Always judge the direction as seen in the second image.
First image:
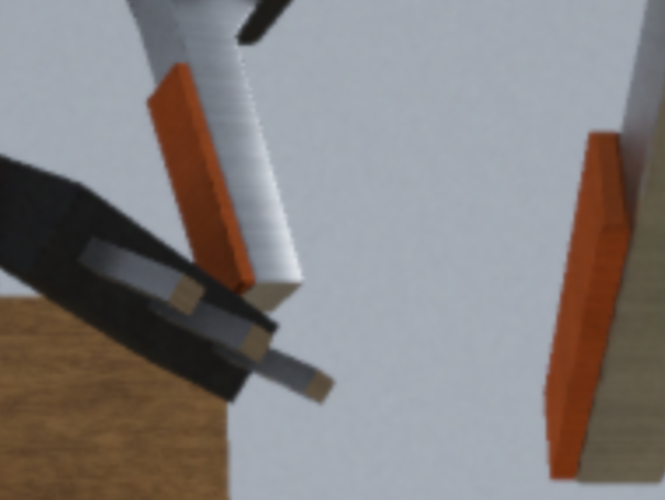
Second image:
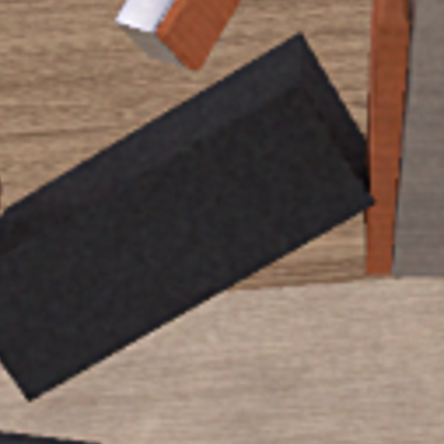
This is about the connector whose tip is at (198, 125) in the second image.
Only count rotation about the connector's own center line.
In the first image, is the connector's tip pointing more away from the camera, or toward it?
toward
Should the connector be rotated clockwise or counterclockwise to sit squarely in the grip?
clockwise
